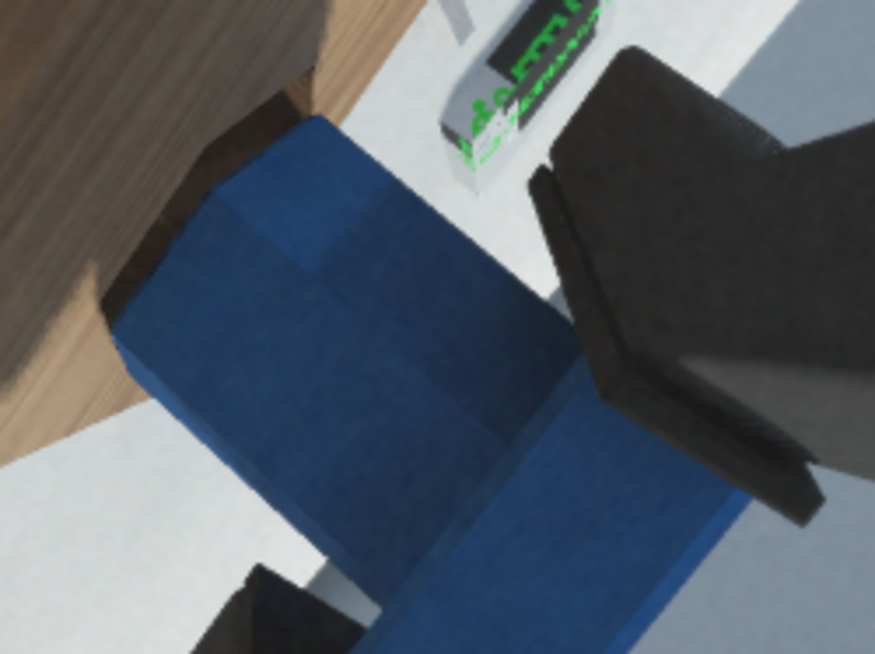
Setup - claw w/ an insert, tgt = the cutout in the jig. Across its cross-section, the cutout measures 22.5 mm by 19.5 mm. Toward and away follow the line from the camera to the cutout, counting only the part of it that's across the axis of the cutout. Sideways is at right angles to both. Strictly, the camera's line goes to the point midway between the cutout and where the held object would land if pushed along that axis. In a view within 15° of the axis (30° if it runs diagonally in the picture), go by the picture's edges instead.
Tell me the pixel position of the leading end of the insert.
[218, 241]

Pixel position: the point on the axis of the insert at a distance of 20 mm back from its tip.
[464, 458]

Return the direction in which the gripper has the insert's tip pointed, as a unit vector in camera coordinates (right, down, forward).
[-0.75, -0.59, 0.29]

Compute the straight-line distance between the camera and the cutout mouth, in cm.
11.1 cm

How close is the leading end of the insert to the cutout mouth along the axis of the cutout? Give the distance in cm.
0.14 cm

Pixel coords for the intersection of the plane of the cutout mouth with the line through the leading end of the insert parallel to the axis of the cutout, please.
[201, 228]

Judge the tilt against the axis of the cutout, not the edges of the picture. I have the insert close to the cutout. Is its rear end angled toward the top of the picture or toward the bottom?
Bottom

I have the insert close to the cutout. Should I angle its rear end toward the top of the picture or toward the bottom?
Top

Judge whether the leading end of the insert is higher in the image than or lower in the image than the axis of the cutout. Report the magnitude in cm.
0.14 cm lower

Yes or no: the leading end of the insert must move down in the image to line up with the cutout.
No

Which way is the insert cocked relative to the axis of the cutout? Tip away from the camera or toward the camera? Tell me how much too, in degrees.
1° away
